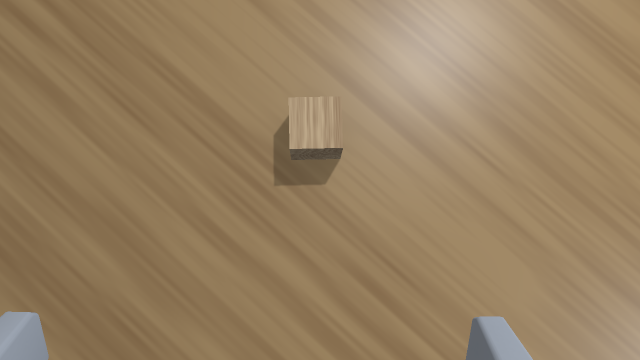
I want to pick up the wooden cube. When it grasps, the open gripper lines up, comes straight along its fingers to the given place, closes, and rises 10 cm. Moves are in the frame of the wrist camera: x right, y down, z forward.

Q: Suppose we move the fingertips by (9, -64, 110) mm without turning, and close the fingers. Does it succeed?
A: Yes.

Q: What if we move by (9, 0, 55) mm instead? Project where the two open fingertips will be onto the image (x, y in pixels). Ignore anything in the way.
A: (167, 283) and (449, 286)

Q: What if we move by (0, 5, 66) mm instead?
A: (148, 293) and (412, 296)

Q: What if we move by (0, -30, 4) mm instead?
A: (54, 177) and (463, 183)
